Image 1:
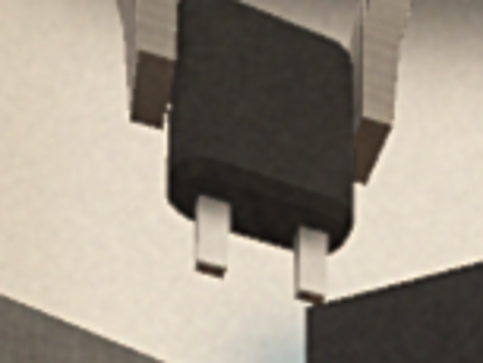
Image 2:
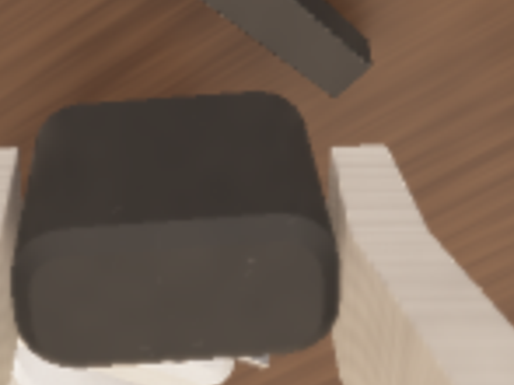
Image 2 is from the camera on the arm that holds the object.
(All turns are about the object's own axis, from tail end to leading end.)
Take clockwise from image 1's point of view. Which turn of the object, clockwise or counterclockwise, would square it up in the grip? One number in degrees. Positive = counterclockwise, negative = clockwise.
4
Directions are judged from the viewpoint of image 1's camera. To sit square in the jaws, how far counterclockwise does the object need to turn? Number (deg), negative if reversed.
4
